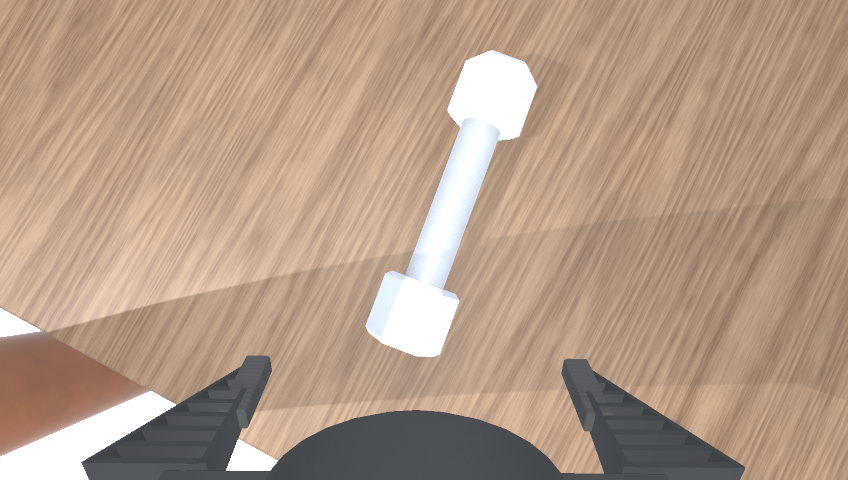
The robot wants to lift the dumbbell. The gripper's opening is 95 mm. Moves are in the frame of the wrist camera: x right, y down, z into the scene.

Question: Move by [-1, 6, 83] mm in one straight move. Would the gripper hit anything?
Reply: No

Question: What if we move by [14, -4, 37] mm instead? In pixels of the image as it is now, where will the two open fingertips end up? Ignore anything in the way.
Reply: [337, 327] and [569, 330]

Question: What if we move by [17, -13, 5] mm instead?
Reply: [325, 319] and [606, 323]
